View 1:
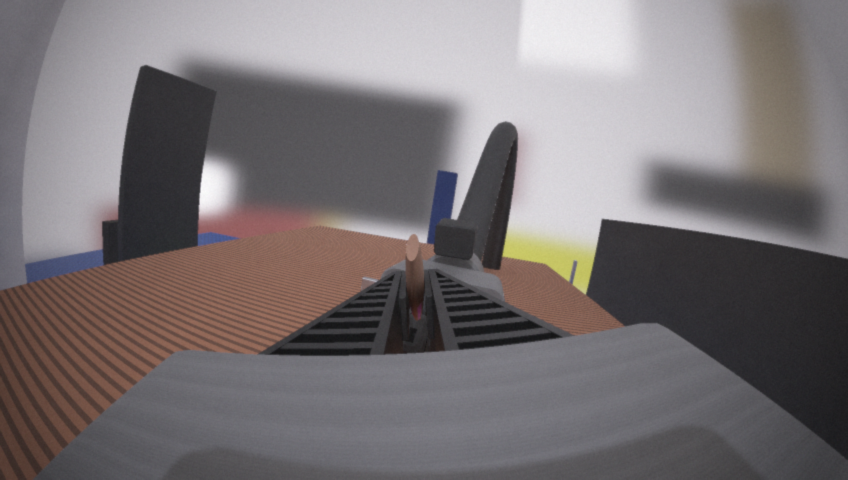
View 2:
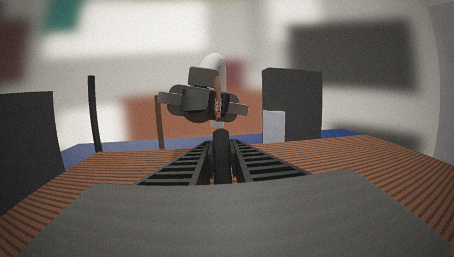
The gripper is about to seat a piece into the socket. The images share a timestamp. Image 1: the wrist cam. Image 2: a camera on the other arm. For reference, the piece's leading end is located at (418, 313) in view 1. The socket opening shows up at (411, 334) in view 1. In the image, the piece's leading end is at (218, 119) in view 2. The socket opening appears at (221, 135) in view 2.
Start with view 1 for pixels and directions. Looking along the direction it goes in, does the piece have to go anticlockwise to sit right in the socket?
No
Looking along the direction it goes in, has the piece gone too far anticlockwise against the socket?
Yes
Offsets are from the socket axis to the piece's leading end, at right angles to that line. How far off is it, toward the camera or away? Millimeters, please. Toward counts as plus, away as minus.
-4.7 mm
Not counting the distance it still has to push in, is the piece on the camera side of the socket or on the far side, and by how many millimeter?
On the far side, 4.7 mm.
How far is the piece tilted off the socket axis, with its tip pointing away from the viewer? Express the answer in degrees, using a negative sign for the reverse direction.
6
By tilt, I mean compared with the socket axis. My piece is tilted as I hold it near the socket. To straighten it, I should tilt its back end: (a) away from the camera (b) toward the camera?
a
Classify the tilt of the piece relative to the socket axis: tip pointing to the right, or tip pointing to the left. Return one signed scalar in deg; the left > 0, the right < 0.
-1
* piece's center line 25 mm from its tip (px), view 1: (415, 286)
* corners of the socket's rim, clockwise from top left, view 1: (409, 327), (417, 328), (412, 343), (404, 341)
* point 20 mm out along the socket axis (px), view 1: (409, 313)
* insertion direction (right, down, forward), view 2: [0.05, 0.89, -0.46]
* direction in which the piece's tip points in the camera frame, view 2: [0.07, 0.83, -0.56]
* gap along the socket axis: 11.6 mm
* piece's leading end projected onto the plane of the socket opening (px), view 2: (218, 132)
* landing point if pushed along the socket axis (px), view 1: (418, 325)
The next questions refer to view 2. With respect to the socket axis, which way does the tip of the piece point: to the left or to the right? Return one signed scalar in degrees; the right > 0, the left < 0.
1
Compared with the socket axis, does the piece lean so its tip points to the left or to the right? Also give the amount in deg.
1° right
